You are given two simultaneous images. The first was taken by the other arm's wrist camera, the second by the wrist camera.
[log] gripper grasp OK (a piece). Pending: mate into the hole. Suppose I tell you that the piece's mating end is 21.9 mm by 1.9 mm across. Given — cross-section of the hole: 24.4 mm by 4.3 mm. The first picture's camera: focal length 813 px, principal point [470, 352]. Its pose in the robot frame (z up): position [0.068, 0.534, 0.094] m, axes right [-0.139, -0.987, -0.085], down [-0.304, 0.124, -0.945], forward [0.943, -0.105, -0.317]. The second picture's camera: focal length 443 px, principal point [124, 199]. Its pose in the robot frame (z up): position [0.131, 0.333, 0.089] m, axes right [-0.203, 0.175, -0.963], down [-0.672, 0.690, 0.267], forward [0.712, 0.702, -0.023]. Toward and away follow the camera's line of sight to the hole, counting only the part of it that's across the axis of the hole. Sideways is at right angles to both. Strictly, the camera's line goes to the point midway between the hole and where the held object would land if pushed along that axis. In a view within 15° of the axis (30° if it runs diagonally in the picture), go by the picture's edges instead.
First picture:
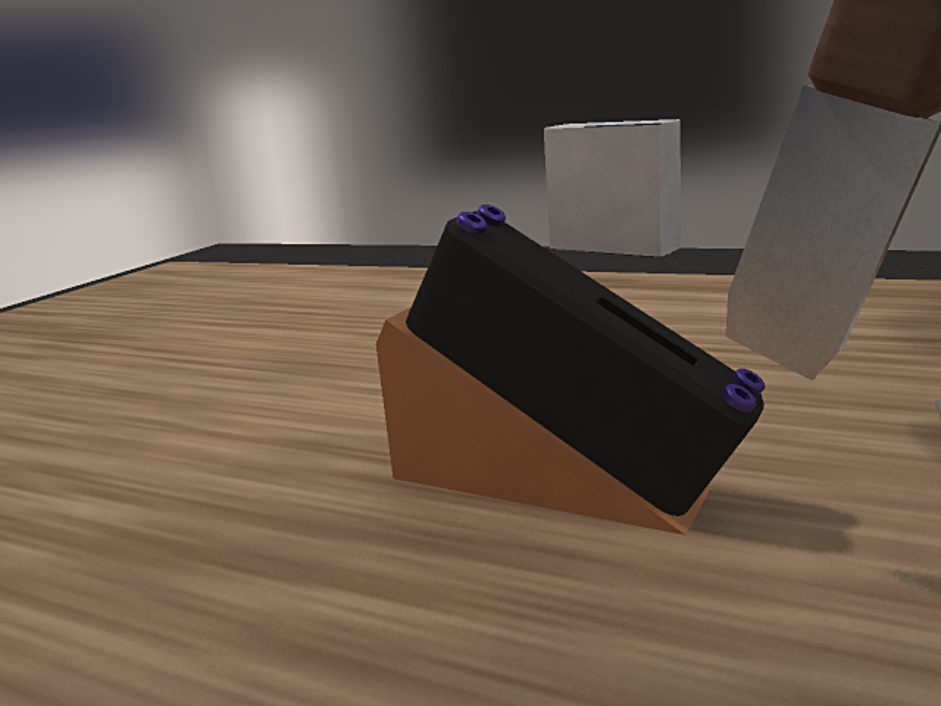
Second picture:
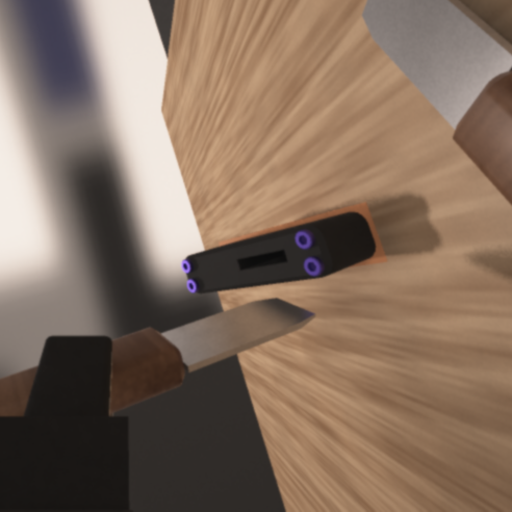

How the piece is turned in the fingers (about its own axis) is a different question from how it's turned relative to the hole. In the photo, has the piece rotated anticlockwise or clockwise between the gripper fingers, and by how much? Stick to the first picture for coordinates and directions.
It has rotated 11° anticlockwise between the fingers.
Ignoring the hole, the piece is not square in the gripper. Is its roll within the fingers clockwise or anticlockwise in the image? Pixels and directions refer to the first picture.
Anticlockwise
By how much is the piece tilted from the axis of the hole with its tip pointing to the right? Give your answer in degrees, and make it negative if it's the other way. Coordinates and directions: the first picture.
13
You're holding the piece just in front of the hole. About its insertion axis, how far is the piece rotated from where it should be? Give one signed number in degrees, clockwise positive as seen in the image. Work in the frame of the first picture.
+17°
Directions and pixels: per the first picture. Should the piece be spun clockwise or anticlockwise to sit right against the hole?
anticlockwise
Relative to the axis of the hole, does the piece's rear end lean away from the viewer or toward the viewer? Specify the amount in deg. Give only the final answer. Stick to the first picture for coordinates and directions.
0°
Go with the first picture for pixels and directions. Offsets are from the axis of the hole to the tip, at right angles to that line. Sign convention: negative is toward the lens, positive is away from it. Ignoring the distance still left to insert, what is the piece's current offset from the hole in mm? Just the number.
-15.8
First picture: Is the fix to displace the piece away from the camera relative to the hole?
Yes
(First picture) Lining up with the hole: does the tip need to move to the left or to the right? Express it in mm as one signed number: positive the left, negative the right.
22.0
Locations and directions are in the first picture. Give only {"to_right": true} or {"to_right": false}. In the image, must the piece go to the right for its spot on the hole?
{"to_right": false}
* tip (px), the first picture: [768, 357]
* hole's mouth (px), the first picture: [646, 329]
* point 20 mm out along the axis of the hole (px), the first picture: [695, 251]
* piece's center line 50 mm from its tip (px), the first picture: [883, 71]
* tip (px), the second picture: [295, 306]
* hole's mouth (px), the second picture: [260, 260]
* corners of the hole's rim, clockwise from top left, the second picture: [237, 259], [283, 249], [287, 261], [240, 270]
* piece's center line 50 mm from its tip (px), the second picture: [155, 358]
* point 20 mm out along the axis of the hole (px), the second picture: [223, 273]
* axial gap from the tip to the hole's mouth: 15.2 mm
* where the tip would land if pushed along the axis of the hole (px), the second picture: [323, 293]
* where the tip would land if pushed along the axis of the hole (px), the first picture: [722, 418]
